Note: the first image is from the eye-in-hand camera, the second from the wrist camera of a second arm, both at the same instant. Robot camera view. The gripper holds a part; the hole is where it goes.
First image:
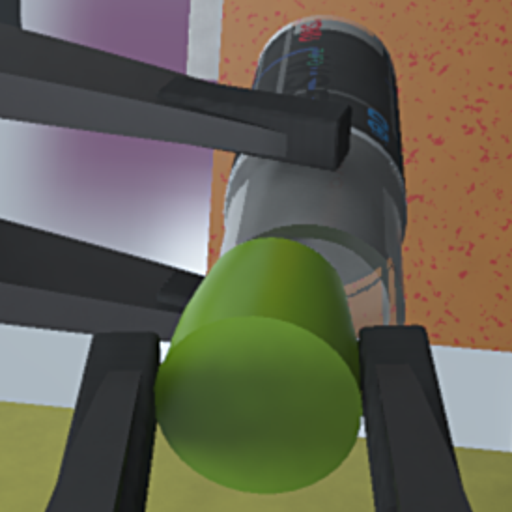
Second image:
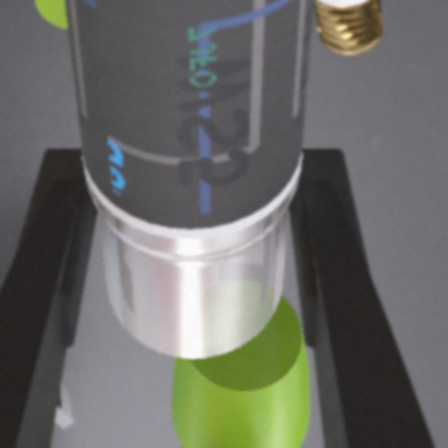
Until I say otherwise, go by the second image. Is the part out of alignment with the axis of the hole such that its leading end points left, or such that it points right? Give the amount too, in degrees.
0°
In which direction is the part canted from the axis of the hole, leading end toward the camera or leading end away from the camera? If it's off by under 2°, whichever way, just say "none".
none
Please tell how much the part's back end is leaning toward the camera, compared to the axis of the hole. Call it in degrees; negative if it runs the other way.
1
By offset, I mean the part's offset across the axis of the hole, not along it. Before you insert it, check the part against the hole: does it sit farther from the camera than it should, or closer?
Closer
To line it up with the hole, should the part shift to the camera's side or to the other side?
the other side
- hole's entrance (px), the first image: (307, 311)
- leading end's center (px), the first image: (275, 301)
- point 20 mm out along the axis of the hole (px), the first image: (302, 381)
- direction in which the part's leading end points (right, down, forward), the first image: [0.10, -0.29, 0.95]
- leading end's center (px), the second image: (242, 332)
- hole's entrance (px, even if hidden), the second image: (195, 272)
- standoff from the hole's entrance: 0.0126 m
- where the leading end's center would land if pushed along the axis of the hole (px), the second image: (243, 296)
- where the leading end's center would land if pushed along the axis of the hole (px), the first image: (280, 261)
